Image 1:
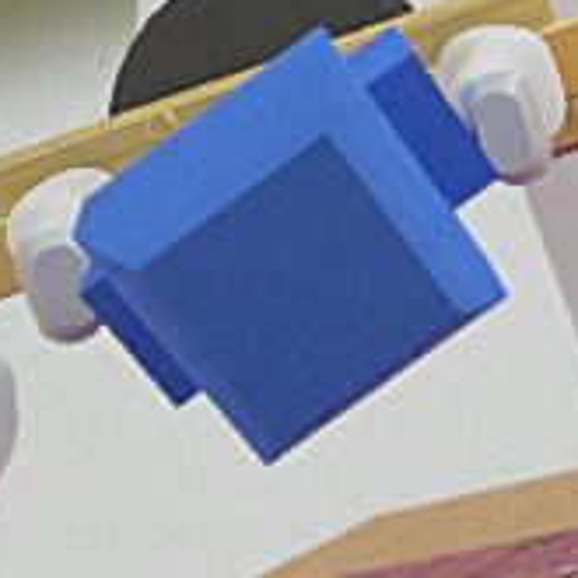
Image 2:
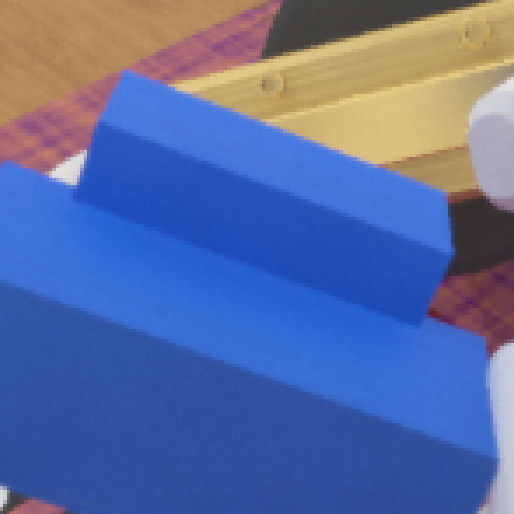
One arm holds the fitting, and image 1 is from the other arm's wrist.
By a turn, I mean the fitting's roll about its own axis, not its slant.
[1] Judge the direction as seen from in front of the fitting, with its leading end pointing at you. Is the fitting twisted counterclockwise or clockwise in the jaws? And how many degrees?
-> 17 degrees counterclockwise
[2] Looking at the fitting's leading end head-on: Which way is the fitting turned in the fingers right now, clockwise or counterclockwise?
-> Counterclockwise
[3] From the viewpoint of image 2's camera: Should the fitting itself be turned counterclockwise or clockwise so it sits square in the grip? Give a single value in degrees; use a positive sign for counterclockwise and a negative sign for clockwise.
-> 17
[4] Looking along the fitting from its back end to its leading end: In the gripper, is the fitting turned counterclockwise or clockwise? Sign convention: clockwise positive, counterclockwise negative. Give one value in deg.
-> 17
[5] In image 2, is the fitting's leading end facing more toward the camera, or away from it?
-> Away
